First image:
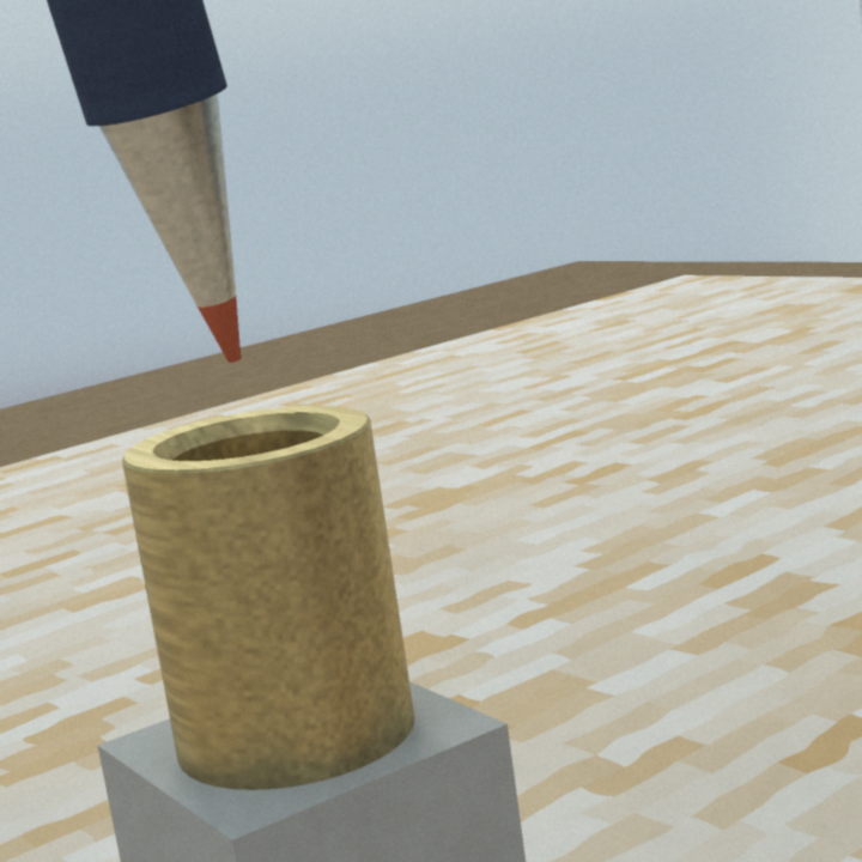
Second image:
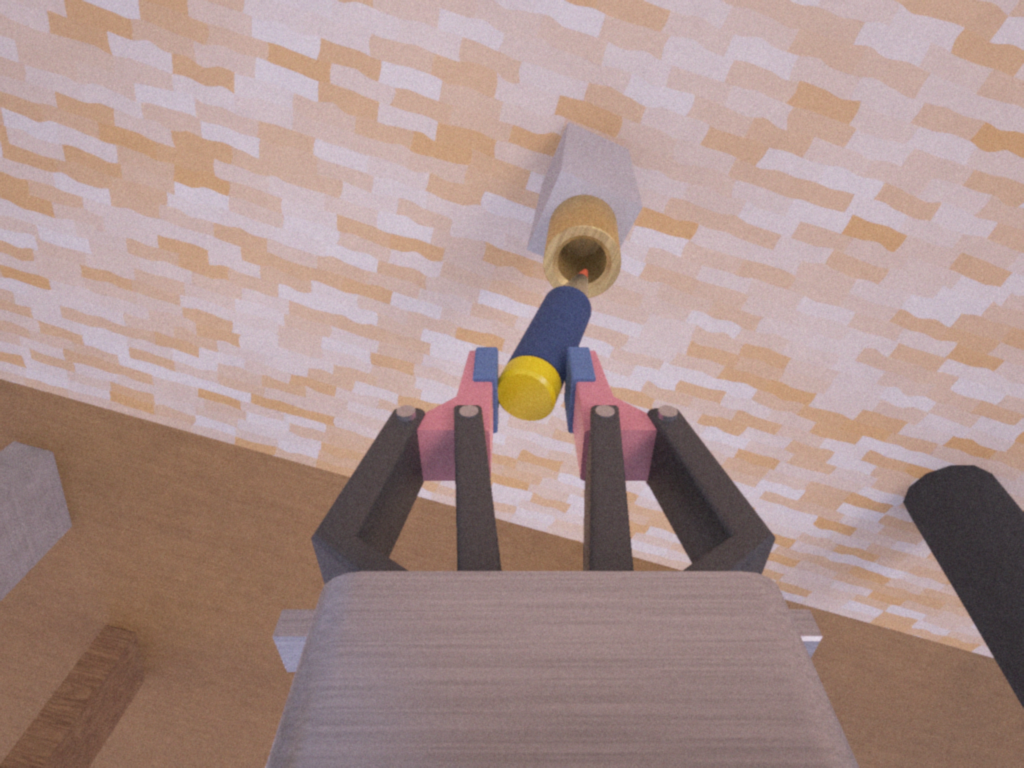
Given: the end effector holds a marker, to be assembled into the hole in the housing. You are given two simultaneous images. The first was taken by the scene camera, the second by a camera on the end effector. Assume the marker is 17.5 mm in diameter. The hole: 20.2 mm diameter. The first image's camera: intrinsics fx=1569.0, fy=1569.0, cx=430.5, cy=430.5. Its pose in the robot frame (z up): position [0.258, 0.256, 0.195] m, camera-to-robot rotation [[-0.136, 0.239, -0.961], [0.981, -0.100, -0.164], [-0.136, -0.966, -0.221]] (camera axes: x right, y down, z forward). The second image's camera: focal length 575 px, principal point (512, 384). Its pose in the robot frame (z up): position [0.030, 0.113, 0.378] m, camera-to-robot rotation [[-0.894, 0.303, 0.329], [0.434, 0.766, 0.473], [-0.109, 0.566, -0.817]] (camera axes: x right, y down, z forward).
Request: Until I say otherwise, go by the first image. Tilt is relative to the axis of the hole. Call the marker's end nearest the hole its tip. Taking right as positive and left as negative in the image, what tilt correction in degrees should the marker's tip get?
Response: -7°
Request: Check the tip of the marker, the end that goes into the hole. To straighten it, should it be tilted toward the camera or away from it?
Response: Toward the camera
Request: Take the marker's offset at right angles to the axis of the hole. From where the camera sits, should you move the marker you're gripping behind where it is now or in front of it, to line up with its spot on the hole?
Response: In front
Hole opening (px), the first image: (246, 435)
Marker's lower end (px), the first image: (234, 360)
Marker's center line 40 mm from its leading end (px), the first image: (140, 50)
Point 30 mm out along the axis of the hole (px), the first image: (207, 202)
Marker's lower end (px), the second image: (585, 271)
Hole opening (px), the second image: (581, 263)
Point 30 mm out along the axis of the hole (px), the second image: (581, 296)
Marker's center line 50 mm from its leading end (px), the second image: (556, 331)
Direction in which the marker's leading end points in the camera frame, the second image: [0.29, -0.55, 0.78]
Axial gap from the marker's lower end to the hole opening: 10 mm
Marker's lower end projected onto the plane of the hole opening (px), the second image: (585, 261)
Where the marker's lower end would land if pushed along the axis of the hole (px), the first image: (246, 432)
